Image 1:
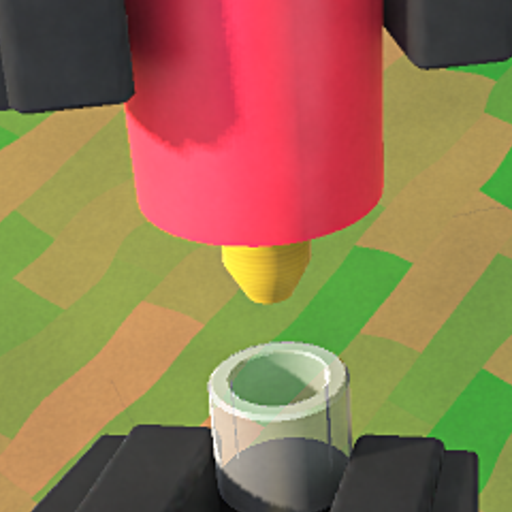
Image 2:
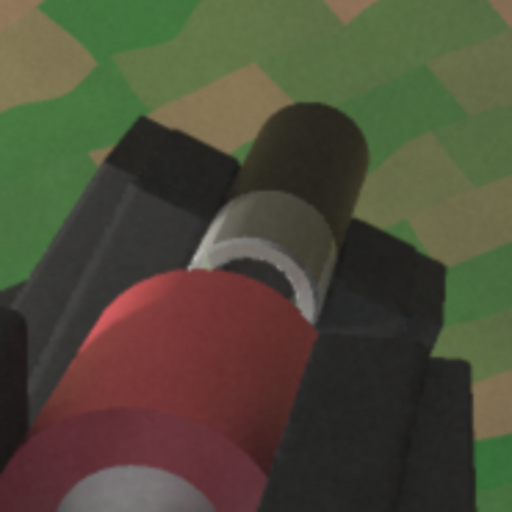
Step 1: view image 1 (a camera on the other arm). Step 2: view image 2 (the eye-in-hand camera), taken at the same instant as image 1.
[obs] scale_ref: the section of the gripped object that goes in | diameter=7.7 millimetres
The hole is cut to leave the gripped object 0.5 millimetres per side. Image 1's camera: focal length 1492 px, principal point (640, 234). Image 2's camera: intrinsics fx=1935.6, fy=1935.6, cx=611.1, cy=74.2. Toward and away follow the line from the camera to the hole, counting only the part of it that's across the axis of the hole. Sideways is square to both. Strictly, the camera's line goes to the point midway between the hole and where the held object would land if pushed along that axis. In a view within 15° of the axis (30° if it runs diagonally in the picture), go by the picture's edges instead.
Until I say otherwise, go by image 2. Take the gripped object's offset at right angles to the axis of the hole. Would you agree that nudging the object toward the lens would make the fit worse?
Yes
